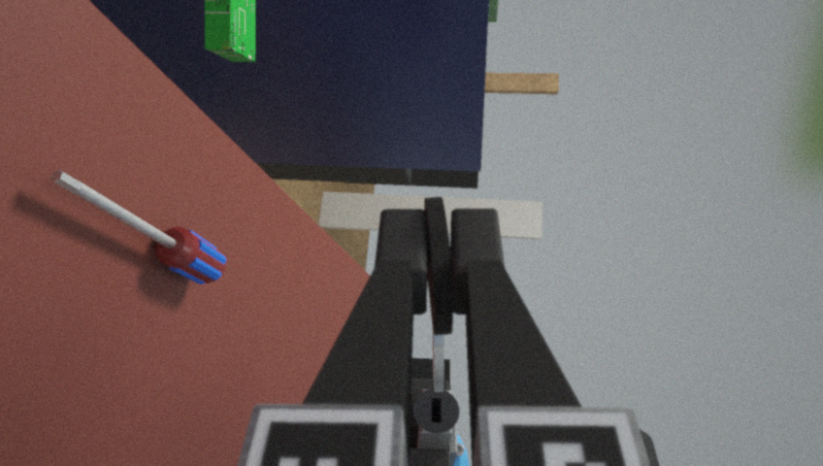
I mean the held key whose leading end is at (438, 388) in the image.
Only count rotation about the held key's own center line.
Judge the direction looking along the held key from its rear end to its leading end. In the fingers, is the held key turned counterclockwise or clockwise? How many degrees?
Counterclockwise, 5°
